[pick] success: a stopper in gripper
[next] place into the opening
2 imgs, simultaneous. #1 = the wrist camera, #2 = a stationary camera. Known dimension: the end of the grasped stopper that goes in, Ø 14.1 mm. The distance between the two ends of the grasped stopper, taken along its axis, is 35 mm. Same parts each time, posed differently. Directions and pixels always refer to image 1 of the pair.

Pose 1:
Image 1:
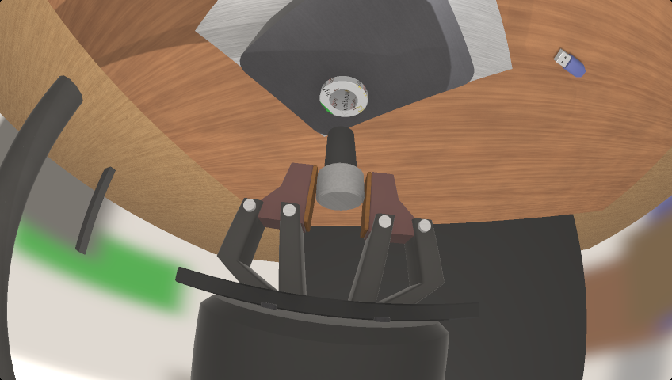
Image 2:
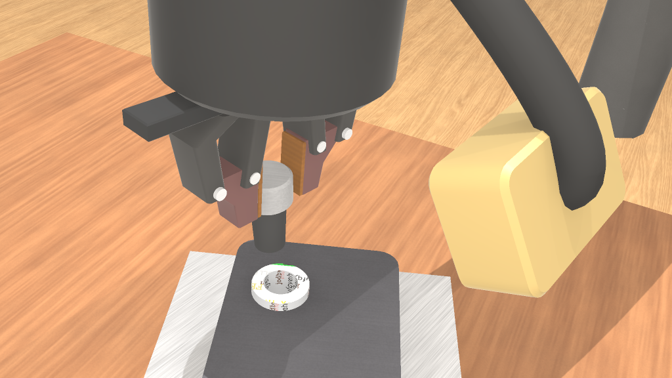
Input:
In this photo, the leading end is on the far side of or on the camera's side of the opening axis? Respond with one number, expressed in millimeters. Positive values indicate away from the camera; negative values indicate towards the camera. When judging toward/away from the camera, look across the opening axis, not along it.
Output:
7
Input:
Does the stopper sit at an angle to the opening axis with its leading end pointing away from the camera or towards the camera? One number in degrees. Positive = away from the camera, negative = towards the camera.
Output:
0
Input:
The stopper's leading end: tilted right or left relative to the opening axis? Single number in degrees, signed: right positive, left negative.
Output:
-4

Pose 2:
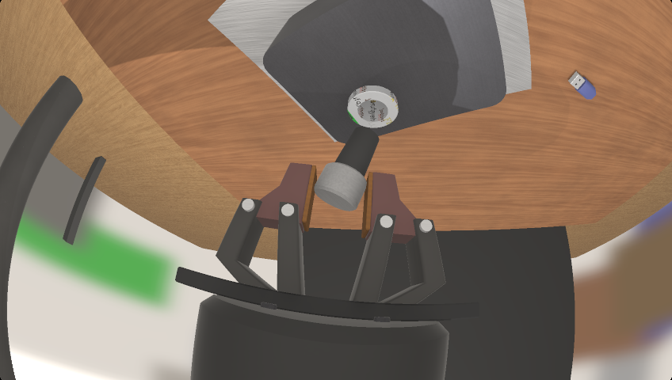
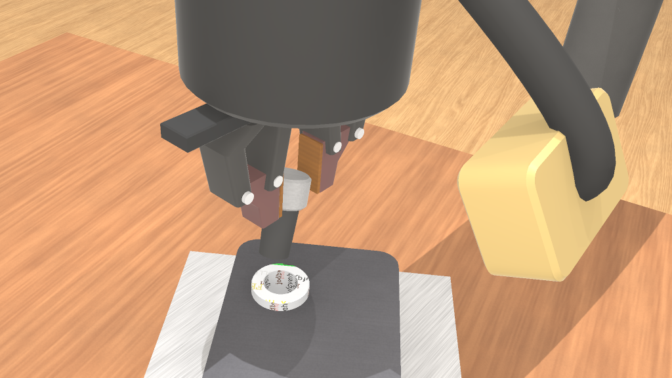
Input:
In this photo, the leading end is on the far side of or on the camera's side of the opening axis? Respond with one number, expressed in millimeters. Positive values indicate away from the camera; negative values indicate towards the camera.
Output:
6
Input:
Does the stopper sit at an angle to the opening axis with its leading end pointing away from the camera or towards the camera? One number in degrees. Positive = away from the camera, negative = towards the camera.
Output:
-5
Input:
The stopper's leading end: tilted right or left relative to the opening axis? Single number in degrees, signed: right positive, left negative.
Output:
20
